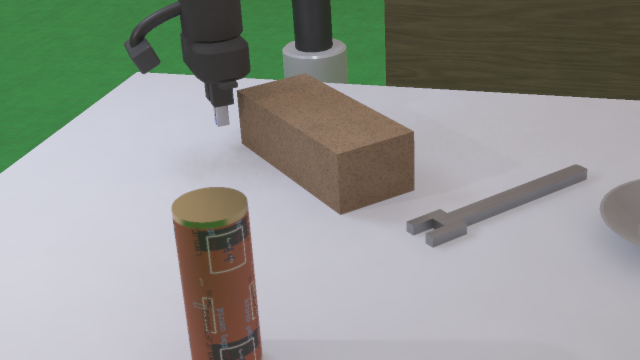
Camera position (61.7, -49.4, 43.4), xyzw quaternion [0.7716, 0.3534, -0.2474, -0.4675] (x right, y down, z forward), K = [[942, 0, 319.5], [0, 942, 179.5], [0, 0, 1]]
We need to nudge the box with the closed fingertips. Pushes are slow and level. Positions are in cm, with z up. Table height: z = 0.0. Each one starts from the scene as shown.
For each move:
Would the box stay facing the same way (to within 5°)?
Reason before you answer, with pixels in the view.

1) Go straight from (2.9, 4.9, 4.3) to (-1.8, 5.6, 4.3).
Center of mass: (321, 137)
Path: (396, 175) to (368, 158)
The line of the push goes through the center of mass.
That leaves almost no lever to turn it.
Answer: Yes.

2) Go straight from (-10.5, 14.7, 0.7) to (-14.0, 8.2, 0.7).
Center of mass: (321, 137)
Path: (378, 139) to (314, 147)
Looking along the push, its line passes 3.2 cm right of the center of mass.
Pushing on the right turns it counterclockwise.
Answer: No.
